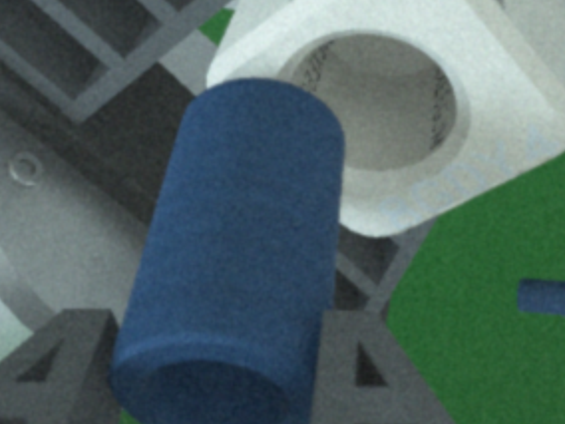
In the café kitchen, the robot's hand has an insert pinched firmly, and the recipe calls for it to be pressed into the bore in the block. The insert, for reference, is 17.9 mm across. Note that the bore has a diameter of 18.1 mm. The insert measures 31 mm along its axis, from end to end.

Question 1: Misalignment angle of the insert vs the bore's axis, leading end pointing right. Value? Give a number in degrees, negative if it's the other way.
-5
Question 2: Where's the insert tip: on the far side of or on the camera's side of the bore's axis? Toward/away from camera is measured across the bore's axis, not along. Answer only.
Far side
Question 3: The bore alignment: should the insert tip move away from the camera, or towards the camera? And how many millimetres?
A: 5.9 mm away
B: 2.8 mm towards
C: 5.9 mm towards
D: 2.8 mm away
C
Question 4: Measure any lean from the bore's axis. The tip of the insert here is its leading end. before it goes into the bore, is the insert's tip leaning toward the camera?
yes
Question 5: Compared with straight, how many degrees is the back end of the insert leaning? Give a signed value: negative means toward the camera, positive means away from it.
+3°
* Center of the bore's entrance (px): [369, 115]
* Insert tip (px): [263, 141]
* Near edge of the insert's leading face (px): [276, 79]
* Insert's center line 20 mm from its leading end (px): [235, 292]
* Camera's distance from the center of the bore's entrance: 8.6 cm
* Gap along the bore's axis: 1.5 mm
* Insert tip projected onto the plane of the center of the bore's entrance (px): [266, 133]
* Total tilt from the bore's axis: 6 degrees
